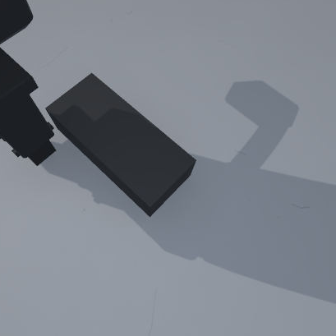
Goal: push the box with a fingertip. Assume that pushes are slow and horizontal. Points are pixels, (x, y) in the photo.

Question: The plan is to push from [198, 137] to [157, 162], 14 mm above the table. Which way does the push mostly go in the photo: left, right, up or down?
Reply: left

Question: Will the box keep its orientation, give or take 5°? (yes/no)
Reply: no
